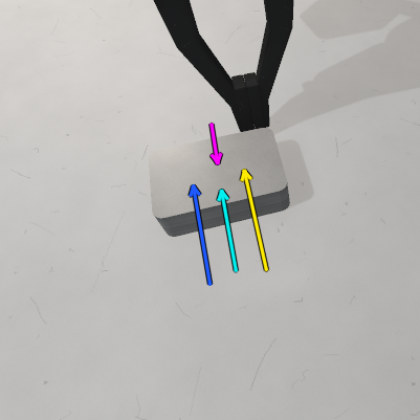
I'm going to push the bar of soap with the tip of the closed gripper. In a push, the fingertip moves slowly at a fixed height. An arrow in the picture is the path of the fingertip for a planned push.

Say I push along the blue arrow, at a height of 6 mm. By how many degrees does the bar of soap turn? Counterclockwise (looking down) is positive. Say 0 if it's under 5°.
-27
